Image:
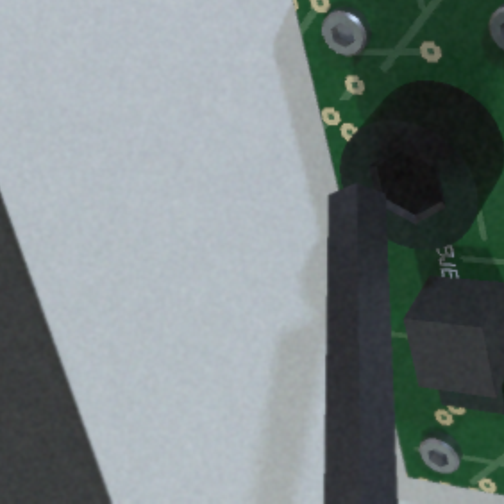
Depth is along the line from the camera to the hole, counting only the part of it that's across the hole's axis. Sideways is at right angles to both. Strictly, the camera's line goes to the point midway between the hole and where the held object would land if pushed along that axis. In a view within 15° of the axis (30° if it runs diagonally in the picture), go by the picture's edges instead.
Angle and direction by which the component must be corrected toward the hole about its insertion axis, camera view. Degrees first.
15° counterclockwise
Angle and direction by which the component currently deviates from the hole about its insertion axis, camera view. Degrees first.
15° clockwise
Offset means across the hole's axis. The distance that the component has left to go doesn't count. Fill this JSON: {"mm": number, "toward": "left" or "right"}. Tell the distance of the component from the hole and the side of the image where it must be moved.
{"mm": 3, "toward": "right"}
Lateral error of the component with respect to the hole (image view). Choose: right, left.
Left
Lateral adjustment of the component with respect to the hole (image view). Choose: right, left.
Right
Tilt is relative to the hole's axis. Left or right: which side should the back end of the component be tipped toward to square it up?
Left
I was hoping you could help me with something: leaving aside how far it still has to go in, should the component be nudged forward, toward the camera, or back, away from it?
forward
